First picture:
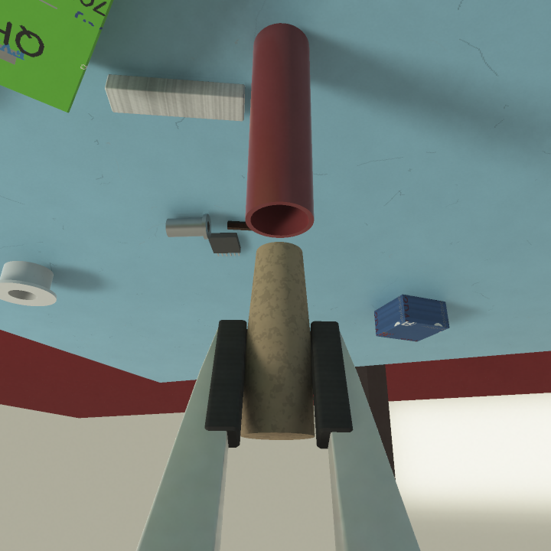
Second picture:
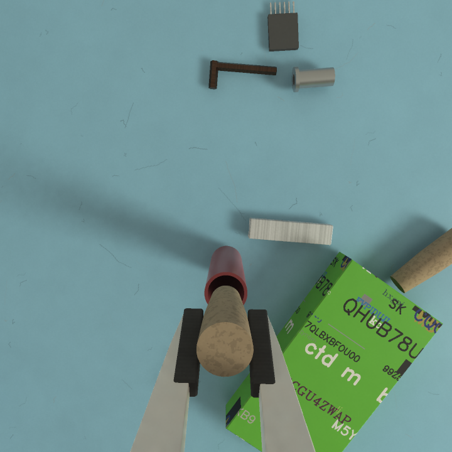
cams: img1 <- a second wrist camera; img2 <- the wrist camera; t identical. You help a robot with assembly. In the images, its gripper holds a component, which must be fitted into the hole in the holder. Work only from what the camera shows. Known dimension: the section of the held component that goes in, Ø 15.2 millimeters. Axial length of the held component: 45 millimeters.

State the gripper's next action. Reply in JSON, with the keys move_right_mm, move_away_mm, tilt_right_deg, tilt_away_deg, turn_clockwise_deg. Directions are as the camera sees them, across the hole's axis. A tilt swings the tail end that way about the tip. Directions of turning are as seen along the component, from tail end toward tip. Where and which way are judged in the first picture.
{"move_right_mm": 0.0, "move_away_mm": 0.0, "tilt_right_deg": 0, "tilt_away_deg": 0, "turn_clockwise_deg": 0}
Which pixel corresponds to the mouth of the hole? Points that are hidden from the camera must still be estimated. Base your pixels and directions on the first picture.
(279, 221)
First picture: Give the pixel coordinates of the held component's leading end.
(279, 252)
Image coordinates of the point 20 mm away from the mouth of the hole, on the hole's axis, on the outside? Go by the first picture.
(278, 290)
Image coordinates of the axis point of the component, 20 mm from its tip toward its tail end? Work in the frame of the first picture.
(278, 326)
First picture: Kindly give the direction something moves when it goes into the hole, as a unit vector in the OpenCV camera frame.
[0.01, -0.90, 0.43]
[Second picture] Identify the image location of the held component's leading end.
(225, 300)
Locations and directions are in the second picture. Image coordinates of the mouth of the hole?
(225, 293)
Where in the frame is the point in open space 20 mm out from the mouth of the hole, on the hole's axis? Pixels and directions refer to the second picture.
(225, 308)
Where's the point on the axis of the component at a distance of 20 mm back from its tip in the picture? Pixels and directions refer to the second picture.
(225, 318)
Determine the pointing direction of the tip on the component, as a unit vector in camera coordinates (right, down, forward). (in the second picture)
[0.00, -0.11, 0.99]
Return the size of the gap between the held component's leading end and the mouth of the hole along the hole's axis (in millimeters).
9.6
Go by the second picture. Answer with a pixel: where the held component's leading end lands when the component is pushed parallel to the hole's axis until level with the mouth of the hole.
(225, 293)
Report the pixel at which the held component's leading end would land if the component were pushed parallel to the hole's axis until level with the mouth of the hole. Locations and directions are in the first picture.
(279, 221)
